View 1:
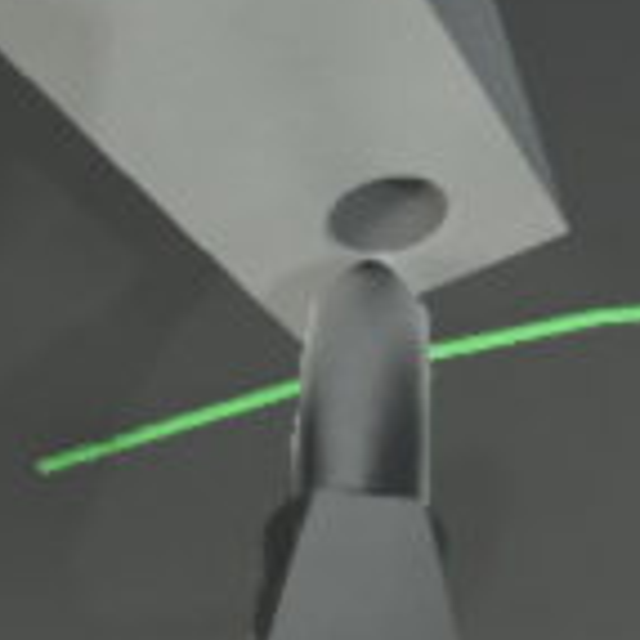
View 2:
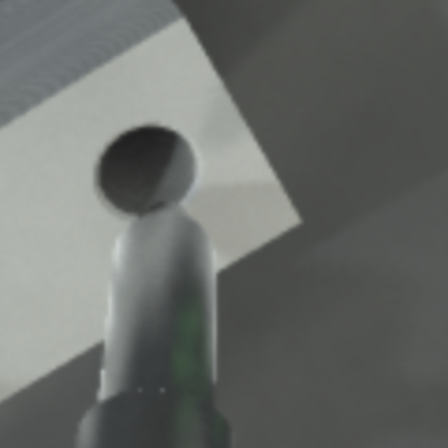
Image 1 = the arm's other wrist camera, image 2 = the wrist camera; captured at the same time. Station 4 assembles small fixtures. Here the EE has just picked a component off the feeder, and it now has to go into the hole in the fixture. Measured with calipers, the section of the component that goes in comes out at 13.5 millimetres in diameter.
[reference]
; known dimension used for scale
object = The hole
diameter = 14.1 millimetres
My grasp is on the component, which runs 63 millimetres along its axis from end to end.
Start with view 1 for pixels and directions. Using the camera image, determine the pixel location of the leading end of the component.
[371, 279]

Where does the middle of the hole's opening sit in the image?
[389, 221]

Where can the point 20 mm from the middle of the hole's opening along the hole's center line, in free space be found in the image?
[421, 362]

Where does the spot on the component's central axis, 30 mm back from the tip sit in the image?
[359, 472]

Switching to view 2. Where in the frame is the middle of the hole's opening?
[148, 174]

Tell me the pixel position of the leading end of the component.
[167, 217]

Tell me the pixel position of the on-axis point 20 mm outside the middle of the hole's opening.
[177, 239]

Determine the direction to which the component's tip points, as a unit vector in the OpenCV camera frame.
[-0.02, -0.70, 0.72]

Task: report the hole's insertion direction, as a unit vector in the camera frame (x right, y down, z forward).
[-0.26, -0.52, 0.82]

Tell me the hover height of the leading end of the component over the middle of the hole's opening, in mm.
7 mm

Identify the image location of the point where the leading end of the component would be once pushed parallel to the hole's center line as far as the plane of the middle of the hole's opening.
[157, 194]

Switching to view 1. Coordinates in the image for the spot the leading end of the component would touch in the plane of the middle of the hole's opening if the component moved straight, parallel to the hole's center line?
[361, 230]

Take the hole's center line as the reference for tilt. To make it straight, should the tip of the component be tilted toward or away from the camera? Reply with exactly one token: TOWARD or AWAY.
TOWARD
